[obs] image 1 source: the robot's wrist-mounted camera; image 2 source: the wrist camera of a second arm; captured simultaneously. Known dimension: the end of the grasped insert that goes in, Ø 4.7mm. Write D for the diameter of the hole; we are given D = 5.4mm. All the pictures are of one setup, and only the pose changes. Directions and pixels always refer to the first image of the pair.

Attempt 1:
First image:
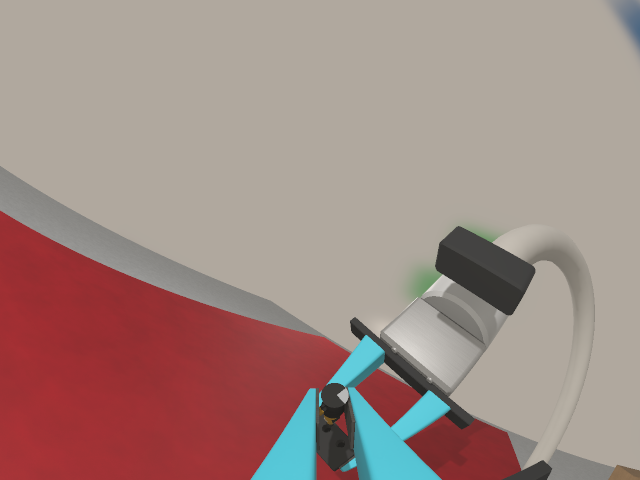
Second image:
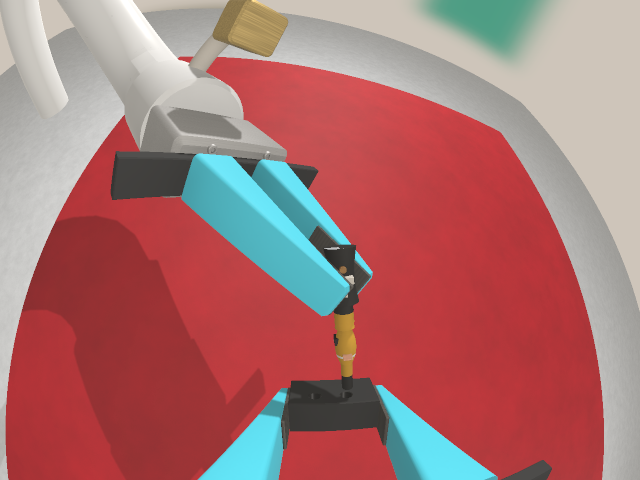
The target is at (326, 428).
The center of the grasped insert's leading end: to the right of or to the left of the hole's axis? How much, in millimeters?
right, 3.0 mm
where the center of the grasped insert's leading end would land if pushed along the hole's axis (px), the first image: (331, 425)
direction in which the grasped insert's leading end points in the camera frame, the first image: [0.01, 0.77, 0.64]

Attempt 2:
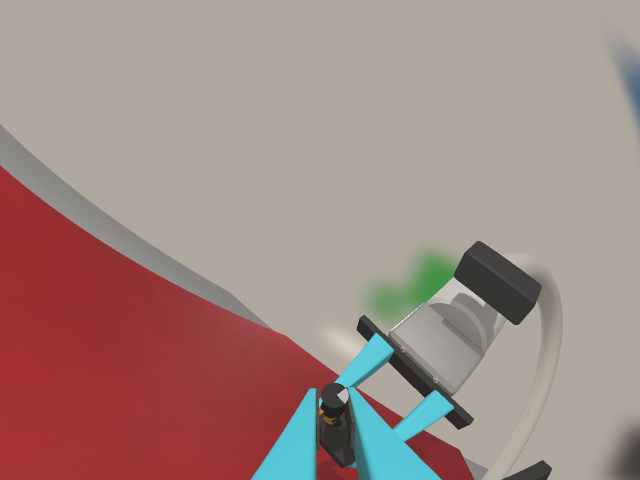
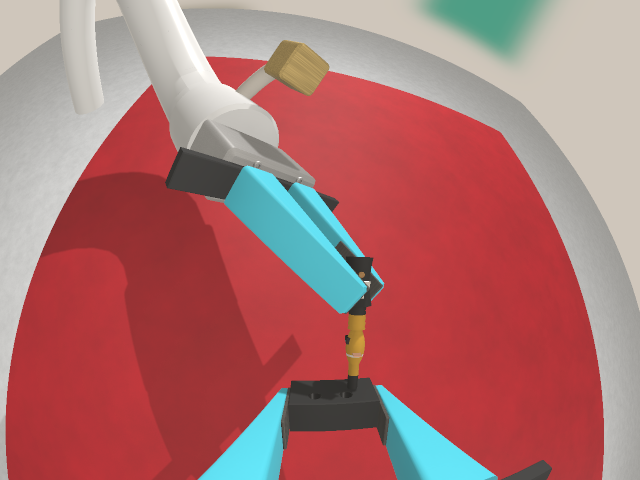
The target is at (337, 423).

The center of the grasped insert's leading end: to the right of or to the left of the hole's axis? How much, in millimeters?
left, 5.0 mm
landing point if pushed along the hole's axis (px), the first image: (329, 423)
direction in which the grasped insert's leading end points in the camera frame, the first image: [0.01, 0.77, 0.64]
